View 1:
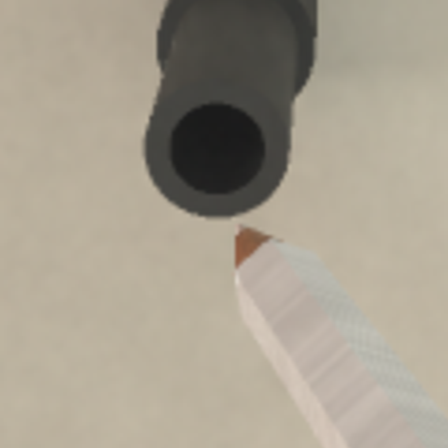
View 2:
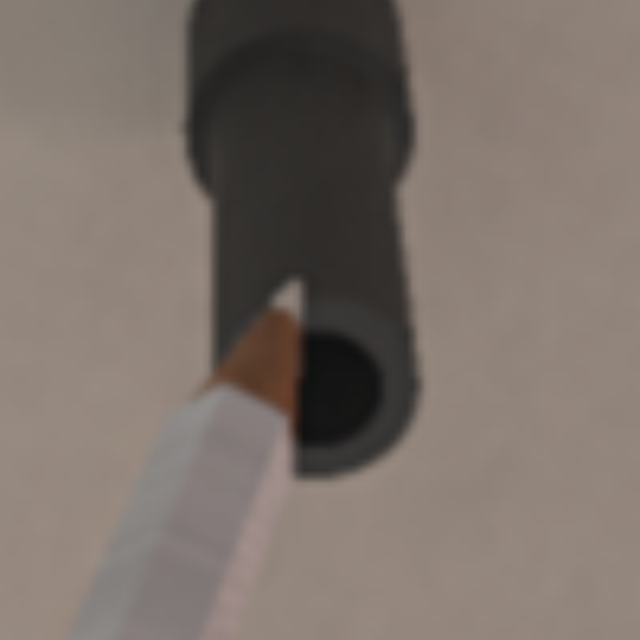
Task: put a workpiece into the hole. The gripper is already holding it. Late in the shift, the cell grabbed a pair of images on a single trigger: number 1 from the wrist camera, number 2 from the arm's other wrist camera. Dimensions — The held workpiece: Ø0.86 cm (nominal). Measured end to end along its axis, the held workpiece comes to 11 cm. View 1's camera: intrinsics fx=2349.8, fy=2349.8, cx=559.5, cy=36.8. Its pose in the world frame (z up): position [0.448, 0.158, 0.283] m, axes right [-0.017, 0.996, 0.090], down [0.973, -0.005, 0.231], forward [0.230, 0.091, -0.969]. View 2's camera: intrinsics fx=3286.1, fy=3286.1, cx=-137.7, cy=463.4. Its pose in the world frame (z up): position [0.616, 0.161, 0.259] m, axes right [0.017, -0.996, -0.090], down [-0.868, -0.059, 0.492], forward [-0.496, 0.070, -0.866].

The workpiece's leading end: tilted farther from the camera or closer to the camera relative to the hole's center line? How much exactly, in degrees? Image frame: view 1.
5.4° farther
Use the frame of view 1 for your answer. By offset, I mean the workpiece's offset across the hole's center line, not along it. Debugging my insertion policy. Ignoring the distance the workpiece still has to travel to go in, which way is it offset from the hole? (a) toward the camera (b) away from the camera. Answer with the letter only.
b
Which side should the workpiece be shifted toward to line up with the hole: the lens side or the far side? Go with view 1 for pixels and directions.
the lens side
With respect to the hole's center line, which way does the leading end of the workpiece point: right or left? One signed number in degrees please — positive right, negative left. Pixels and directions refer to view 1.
-11.6
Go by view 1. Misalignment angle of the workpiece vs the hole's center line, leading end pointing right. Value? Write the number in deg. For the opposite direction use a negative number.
-11.6
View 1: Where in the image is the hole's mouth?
(217, 149)
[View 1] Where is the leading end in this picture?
(238, 228)
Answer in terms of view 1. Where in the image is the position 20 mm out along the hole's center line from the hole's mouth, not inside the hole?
(205, 211)
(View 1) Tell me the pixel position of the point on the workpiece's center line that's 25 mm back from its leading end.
(288, 298)
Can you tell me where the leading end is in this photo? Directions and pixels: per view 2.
(295, 287)
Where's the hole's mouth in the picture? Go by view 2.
(315, 389)
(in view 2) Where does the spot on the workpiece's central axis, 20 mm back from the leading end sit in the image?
(231, 442)
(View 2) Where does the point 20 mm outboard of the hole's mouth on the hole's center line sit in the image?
(324, 542)
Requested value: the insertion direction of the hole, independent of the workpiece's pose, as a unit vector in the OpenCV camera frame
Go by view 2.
[0.09, -0.49, 0.87]
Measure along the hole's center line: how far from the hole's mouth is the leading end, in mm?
0.6 mm
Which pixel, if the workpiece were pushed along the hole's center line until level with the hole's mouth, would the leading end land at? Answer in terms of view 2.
(295, 283)
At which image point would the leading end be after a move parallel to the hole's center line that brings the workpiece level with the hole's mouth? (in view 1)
(239, 226)
